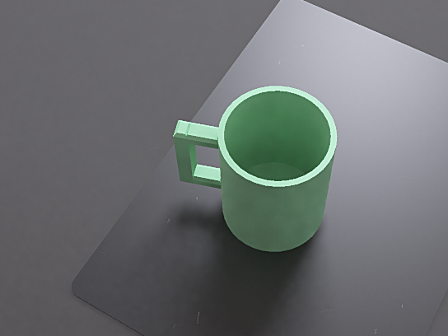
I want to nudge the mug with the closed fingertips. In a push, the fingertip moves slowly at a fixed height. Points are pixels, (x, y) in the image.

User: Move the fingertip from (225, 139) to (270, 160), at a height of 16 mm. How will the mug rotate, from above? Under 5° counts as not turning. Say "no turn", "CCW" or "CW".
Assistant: CW
